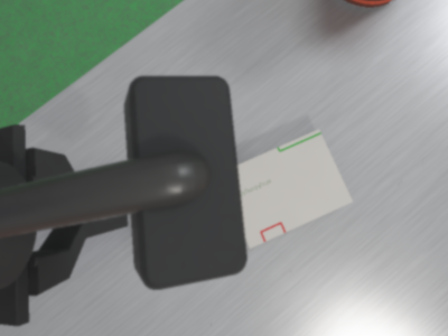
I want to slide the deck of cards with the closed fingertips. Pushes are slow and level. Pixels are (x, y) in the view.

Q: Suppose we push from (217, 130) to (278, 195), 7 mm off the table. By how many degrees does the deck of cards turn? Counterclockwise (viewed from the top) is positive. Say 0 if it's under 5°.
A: 22
